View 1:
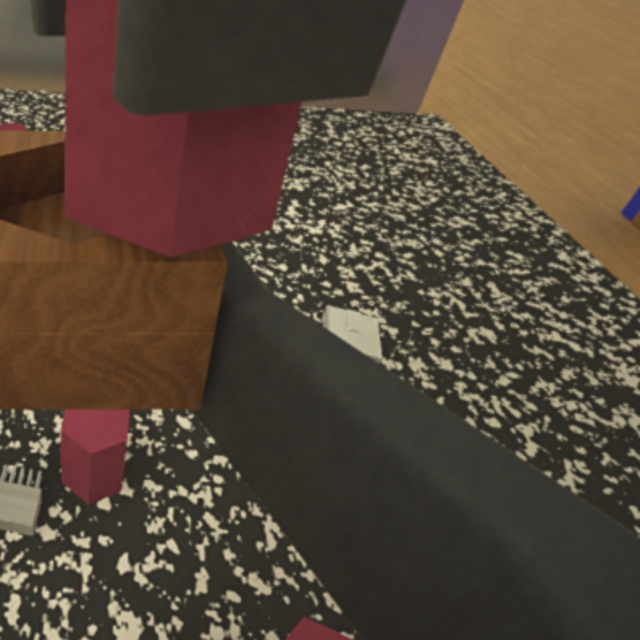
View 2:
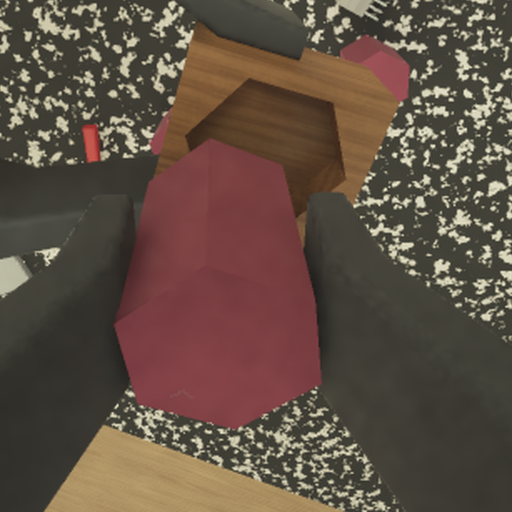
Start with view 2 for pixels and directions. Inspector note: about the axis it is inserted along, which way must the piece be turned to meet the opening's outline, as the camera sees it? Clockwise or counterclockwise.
counterclockwise
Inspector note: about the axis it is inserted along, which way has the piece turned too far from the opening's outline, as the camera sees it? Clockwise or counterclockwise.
clockwise
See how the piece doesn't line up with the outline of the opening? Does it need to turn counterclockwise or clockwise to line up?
counterclockwise
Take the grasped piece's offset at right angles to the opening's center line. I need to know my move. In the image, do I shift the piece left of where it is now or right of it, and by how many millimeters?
Right of it, 8.9 mm
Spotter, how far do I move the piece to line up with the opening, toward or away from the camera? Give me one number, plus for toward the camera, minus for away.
+9.0 mm
